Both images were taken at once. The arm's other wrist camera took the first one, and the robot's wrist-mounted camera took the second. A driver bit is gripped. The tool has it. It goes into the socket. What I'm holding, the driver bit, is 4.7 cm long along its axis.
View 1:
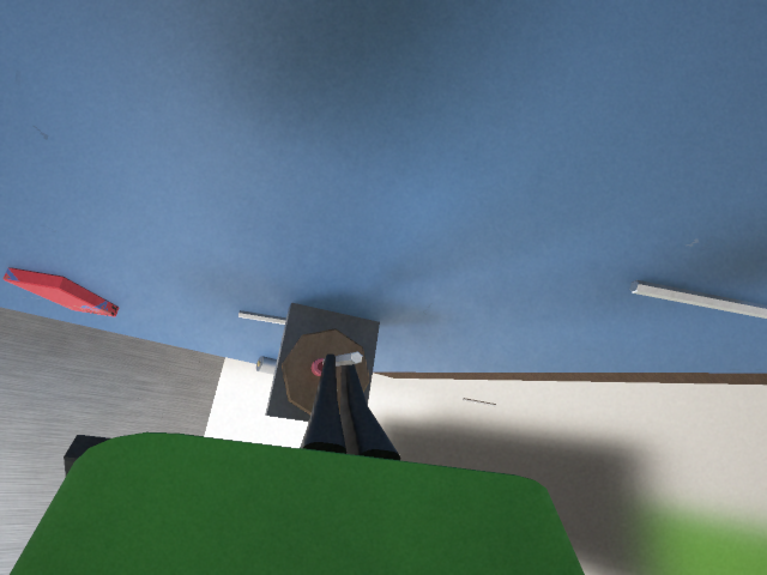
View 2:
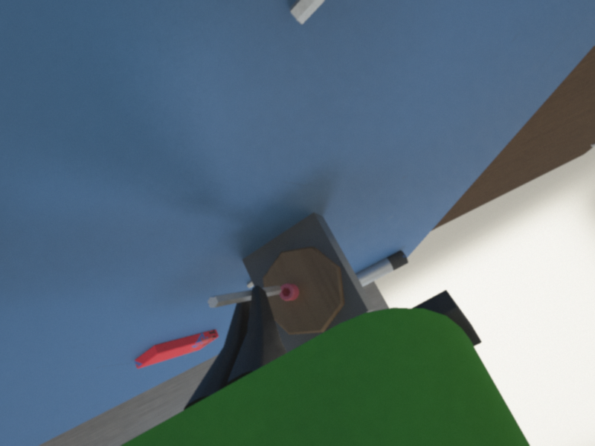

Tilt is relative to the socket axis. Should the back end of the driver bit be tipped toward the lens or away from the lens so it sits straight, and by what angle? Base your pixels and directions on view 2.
Away from the lens, 2°

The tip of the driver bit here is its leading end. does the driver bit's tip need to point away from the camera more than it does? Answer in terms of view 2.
no

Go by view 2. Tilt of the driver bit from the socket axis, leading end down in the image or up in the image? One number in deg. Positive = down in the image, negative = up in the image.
-4

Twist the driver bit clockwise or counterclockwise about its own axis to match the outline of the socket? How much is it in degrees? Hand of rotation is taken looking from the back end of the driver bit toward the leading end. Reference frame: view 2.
Unclear from this view: somewhere between 24° clockwise and 6° counterclockwise. I'd look again from closer, or from another side.
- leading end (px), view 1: [326, 362]
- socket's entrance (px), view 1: [321, 366]
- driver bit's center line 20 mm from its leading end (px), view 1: [337, 360]
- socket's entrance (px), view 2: [286, 292]
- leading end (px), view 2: [277, 289]
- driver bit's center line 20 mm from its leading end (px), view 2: [254, 294]
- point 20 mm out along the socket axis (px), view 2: [263, 293]
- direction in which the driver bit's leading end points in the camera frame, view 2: [0.36, 0.08, 0.93]
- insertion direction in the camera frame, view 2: [0.40, 0.14, 0.91]
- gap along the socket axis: 7.6 mm
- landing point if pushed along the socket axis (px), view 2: [285, 289]
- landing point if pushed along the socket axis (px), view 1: [322, 364]
